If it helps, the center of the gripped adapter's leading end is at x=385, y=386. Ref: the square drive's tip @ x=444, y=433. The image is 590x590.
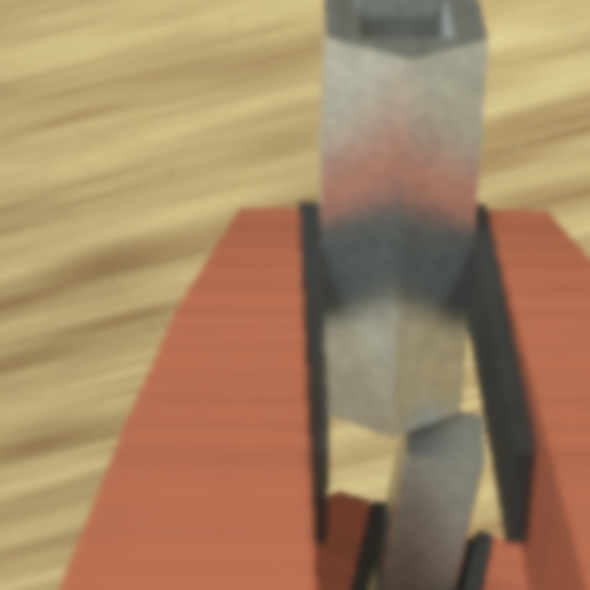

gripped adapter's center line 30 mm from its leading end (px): x=402, y=61
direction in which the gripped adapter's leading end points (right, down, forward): [-0.02, 0.91, 0.42]
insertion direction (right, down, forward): [-0.15, 0.91, 0.40]

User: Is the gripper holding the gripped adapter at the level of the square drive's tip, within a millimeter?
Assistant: yes
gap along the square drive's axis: 0.1 cm
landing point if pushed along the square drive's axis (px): x=383, y=395

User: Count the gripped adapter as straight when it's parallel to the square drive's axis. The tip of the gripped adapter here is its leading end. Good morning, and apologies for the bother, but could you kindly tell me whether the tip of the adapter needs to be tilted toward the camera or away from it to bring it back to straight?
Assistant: Toward

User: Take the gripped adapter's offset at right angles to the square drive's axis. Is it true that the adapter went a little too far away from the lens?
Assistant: Yes

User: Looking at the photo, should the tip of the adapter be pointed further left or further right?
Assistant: It should be pointed further left.

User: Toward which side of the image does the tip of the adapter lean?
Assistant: Right

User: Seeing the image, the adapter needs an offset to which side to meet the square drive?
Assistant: The right
